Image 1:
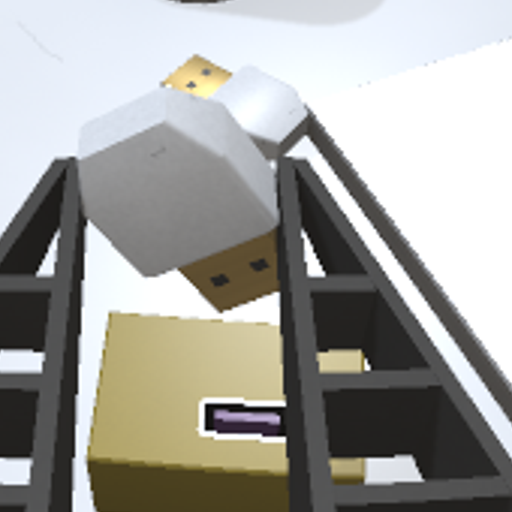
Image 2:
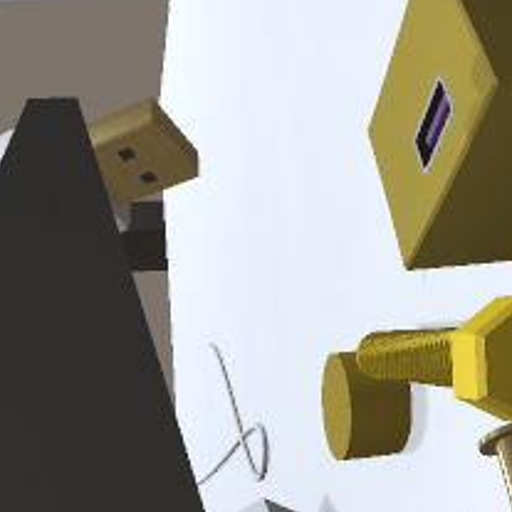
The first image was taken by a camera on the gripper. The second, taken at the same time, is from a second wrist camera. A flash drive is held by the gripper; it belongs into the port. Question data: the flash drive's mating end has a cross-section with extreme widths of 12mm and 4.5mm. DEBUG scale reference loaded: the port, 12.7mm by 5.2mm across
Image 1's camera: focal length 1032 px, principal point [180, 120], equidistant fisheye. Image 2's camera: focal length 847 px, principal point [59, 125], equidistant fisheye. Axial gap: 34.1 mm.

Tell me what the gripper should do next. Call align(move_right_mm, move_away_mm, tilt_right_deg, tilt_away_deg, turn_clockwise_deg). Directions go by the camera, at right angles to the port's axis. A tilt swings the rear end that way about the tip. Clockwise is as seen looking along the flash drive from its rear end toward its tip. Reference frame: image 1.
align(-0.1, 0.0, 32, 0, 5)
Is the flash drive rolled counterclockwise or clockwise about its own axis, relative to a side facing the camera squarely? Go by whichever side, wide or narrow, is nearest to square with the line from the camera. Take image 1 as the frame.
Clockwise
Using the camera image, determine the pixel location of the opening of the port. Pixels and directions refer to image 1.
[247, 419]
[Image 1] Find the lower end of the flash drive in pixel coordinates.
[262, 284]
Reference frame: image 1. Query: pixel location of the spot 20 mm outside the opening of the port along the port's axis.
[255, 347]
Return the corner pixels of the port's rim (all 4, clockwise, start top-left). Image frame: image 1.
[205, 401], [290, 407], [289, 437], [202, 432]
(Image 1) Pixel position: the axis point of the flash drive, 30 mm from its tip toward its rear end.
[122, 124]
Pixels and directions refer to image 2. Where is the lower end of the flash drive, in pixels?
[176, 137]
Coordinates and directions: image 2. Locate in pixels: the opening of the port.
[432, 125]
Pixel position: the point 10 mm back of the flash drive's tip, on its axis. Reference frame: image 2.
[109, 164]
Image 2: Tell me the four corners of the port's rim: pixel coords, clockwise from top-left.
[439, 78], [451, 109], [425, 170], [415, 140]
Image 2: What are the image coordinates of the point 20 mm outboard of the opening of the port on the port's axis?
[287, 132]
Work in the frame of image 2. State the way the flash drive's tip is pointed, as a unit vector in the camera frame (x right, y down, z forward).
[0.81, -0.36, -0.46]
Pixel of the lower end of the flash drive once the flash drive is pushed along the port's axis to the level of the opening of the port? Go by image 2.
[432, 125]
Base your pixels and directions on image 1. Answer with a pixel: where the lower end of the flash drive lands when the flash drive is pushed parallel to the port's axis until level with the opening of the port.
[247, 419]
